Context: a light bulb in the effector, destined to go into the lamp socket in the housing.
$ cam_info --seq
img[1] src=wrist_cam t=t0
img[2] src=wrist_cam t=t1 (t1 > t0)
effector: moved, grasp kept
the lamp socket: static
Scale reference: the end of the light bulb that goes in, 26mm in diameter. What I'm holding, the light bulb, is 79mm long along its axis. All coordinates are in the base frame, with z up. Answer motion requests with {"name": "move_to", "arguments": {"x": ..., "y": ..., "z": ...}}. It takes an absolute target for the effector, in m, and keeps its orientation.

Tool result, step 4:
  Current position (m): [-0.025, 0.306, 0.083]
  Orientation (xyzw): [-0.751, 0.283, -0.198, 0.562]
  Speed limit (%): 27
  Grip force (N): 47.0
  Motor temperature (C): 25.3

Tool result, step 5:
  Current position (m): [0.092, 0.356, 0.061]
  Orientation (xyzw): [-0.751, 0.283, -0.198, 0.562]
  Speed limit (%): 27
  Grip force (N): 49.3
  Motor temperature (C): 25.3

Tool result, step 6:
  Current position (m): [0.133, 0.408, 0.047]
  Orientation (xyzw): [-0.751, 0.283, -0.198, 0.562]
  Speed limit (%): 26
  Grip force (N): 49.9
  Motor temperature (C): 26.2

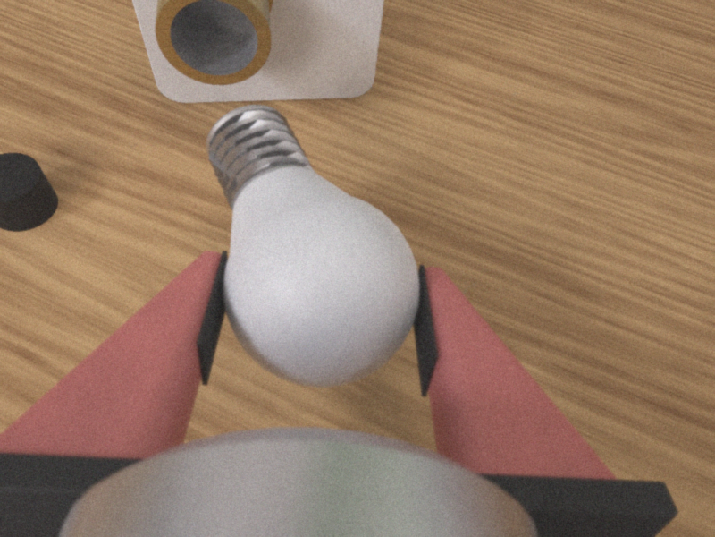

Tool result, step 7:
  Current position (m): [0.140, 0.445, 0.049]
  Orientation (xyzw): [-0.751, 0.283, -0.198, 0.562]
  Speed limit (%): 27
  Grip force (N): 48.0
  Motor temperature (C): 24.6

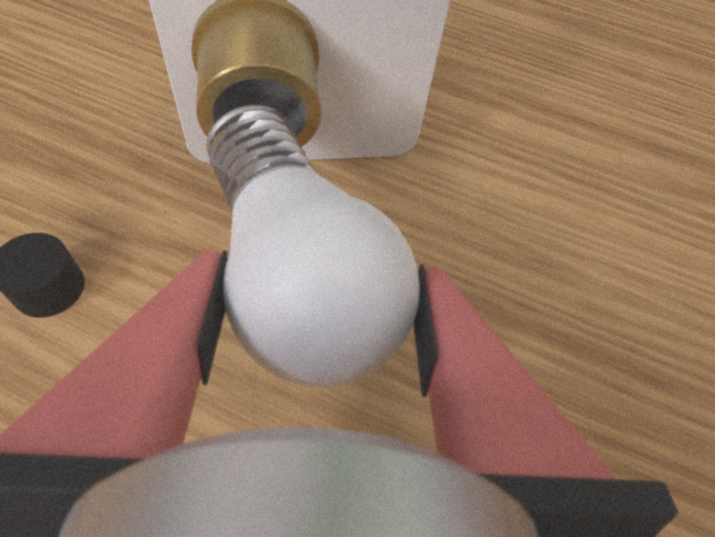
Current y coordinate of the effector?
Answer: 0.445 m
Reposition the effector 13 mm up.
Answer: {"name": "move_to", "arguments": {"x": 0.140, "y": 0.445, "z": 0.062}}
